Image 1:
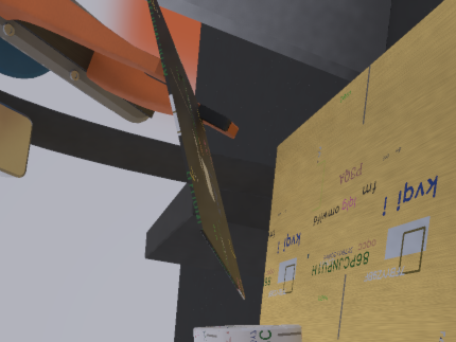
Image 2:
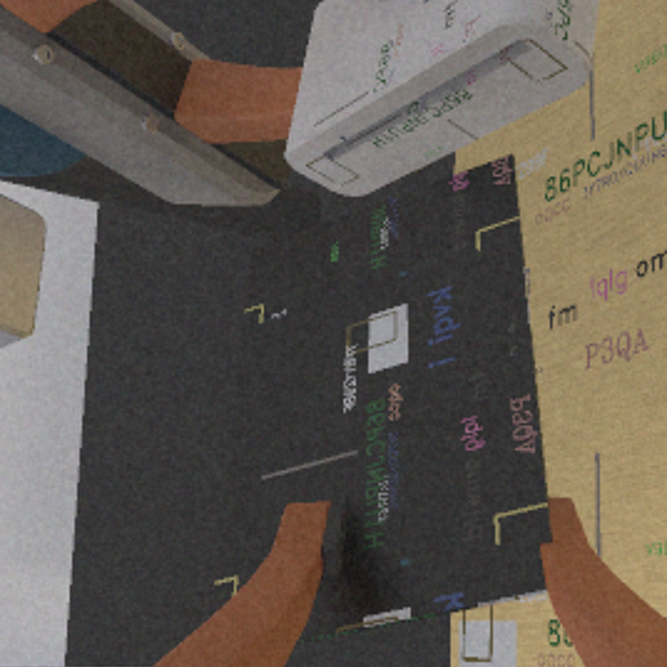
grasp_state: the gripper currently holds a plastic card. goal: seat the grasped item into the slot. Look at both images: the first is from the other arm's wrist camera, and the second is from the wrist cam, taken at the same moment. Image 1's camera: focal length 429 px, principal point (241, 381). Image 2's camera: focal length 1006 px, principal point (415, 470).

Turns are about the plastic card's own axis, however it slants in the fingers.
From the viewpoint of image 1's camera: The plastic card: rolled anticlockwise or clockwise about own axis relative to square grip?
Clockwise
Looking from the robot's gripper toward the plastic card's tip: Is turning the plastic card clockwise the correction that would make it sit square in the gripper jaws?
Yes
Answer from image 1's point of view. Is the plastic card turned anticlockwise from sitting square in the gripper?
No
